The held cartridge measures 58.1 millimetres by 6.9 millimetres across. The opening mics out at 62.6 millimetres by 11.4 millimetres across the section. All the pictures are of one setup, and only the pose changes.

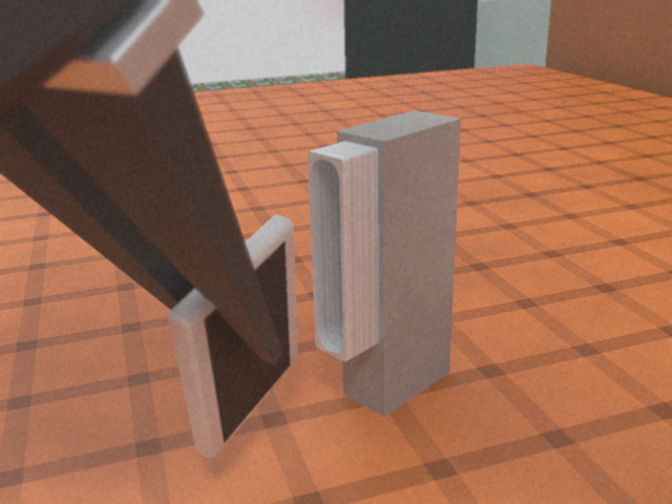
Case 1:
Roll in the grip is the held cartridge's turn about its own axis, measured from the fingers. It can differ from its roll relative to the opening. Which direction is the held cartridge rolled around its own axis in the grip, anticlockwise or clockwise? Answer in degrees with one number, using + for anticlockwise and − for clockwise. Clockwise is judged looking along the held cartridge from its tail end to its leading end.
-14.0

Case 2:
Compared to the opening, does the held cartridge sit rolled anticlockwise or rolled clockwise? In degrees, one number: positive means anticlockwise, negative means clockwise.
-14.0

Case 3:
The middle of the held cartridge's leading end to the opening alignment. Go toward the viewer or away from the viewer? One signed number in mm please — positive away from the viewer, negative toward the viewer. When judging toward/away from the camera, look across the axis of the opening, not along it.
-2

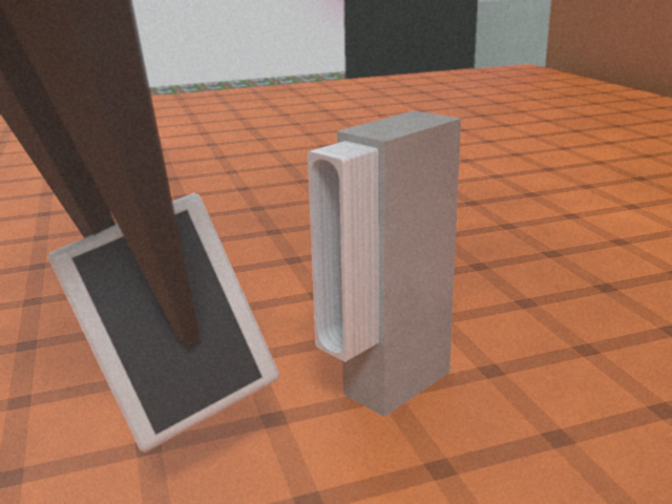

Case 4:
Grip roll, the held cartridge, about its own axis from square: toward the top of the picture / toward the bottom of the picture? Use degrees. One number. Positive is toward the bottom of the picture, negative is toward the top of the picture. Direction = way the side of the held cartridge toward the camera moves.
-29.3

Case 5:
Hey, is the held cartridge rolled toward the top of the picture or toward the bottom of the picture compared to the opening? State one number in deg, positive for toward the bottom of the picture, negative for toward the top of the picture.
-25.0

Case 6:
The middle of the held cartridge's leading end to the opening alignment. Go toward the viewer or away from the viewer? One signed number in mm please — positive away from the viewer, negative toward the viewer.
-7

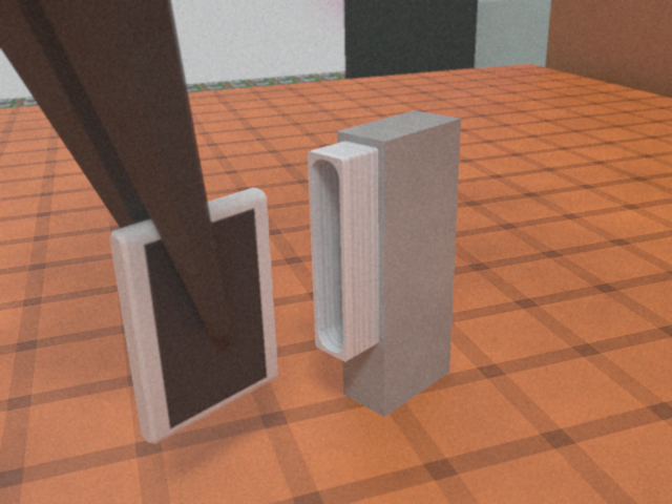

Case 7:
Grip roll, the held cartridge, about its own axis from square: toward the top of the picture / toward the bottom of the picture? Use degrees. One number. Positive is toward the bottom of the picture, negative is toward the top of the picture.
0.0

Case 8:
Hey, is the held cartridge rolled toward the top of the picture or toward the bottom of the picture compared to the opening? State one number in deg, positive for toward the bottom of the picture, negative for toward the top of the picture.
0.0

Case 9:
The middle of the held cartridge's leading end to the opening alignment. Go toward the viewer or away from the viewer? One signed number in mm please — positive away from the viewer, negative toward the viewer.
0

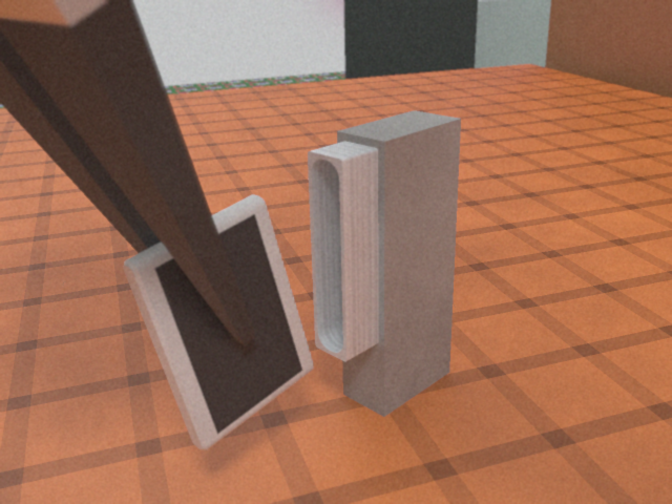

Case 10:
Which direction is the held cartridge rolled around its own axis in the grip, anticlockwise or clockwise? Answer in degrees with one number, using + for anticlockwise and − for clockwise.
8.2

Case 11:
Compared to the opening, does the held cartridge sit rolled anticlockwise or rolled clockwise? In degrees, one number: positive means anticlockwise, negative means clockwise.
8.2

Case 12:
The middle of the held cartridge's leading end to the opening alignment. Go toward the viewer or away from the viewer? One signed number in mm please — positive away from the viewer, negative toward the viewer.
-4
